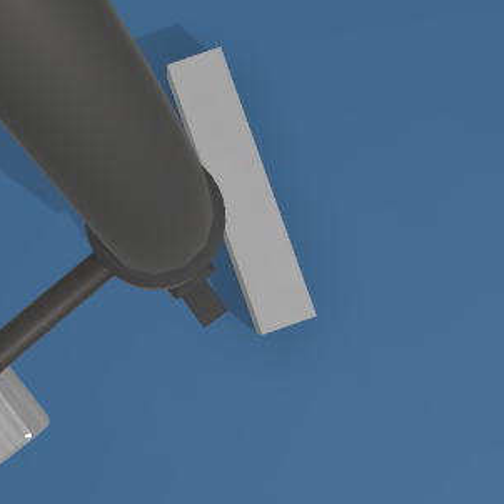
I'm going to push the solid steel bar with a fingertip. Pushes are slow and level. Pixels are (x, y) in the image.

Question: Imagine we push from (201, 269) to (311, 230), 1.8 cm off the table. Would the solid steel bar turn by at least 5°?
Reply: Yes
